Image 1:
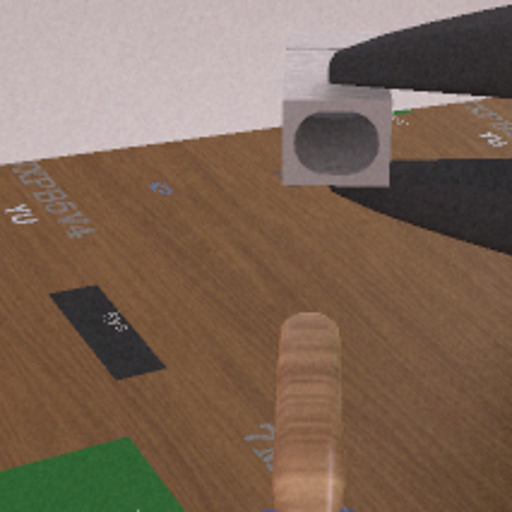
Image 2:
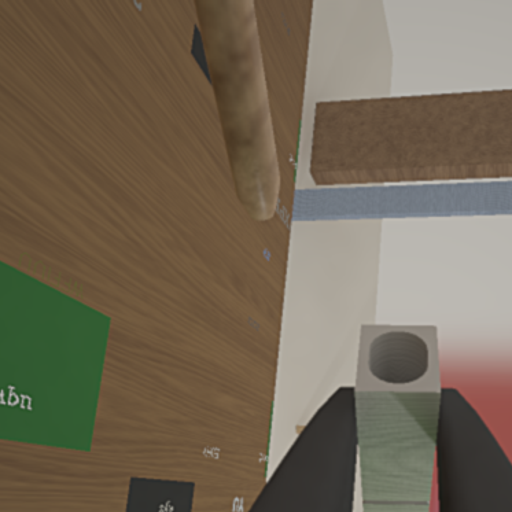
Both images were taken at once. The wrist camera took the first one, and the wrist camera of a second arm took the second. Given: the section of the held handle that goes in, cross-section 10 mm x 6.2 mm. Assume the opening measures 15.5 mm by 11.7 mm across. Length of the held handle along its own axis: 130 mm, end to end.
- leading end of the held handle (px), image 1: [309, 322]
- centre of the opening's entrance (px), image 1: [336, 143]
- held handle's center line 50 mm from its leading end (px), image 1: [308, 488]
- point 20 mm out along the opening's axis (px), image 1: [338, 181]
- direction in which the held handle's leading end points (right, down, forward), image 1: [-0.01, -0.53, 0.85]
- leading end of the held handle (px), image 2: [263, 211]
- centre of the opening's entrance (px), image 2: [398, 356]
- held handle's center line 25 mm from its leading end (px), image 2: [229, 26]
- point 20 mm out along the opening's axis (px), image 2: [399, 265]
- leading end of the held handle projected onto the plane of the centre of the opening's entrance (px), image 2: [286, 339]
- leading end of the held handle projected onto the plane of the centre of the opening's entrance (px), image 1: [309, 259]

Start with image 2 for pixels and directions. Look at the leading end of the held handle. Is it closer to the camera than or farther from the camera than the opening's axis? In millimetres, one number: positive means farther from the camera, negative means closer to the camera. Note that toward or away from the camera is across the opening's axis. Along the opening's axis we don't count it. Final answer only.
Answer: +7.8

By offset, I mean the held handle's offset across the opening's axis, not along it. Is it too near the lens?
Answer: No

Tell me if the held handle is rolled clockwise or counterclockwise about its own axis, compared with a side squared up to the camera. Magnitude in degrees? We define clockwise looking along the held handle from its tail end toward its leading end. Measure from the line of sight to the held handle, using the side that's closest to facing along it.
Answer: clockwise, 15°

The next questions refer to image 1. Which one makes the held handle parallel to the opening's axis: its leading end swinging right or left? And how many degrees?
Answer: 0°
